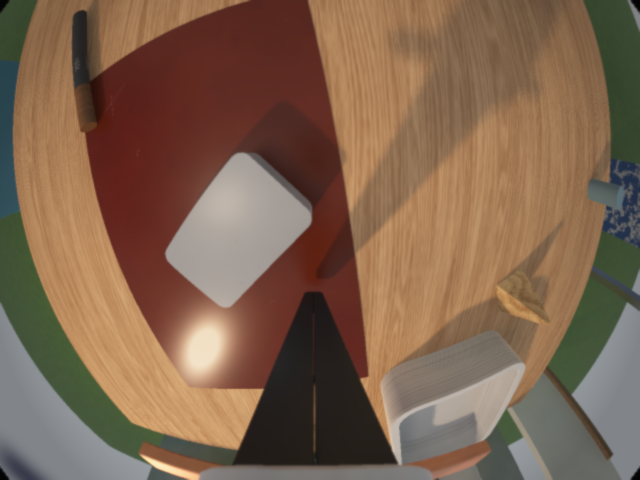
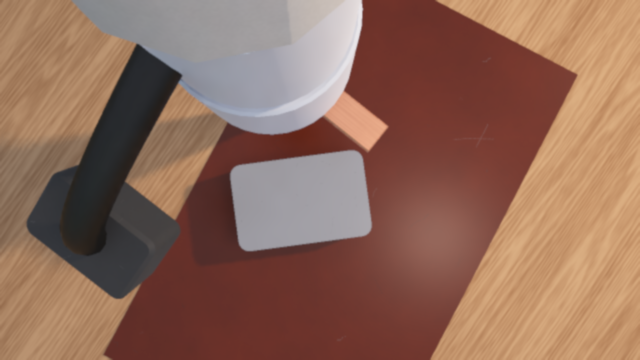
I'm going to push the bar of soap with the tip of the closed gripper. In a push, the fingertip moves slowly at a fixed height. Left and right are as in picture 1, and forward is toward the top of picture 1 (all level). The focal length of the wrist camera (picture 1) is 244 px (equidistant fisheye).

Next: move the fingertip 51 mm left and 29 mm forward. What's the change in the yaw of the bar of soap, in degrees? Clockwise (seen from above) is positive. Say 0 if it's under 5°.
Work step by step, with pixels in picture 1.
The push goes from [313, 293] to [237, 256].
In picture 1, it goes mostly left.
The center of mass is at [235, 232].
The push's line passes below the center of mass.
Pushing left, below the center of mass, turns it clockwise.
Answer: 24
